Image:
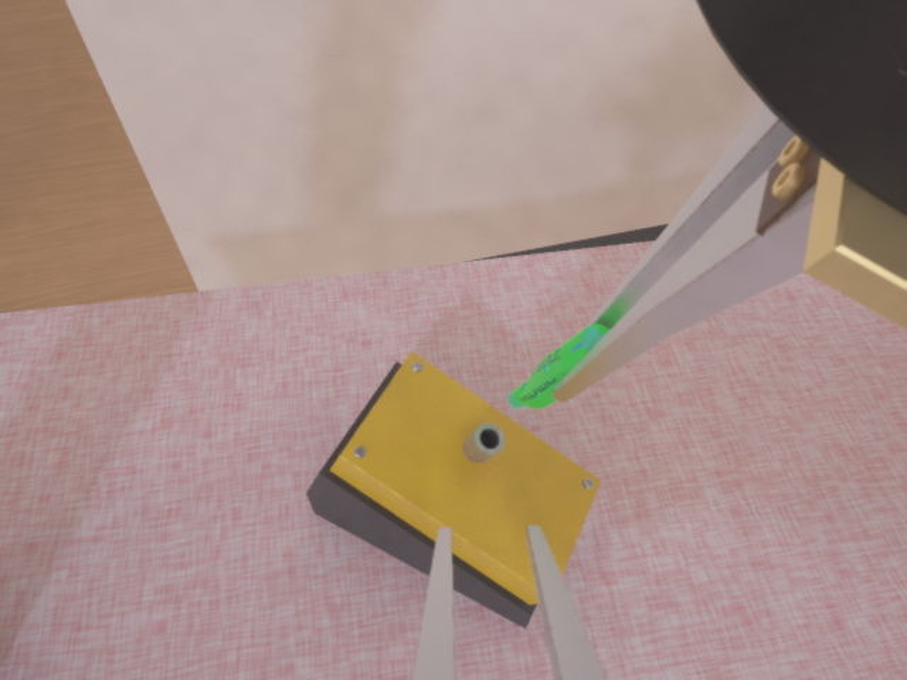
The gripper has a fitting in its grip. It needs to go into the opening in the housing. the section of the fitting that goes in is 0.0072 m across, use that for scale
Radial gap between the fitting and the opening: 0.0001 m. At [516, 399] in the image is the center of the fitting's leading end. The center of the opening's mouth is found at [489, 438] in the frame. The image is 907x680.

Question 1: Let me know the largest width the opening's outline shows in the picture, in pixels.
20 px
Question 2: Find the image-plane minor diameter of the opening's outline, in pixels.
17 px
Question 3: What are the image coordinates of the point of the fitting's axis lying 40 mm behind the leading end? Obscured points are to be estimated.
[574, 362]
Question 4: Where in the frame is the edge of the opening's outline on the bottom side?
[490, 448]
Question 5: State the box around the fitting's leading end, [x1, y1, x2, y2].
[507, 390, 524, 409]
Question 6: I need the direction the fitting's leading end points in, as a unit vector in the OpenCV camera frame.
[-0.38, 0.39, 0.84]
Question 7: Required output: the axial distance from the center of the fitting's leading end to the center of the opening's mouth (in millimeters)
10.9 mm
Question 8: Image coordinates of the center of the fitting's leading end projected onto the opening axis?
[501, 430]
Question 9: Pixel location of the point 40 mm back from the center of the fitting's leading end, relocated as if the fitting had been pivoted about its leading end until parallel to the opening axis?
[567, 358]
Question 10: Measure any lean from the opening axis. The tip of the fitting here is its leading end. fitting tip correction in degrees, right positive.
3
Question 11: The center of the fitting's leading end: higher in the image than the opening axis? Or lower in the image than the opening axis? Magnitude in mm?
higher, 12.6 mm
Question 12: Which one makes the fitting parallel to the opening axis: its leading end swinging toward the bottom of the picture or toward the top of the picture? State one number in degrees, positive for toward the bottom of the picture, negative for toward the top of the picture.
2
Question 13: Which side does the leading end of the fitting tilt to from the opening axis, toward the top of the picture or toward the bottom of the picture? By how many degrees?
up, 2°
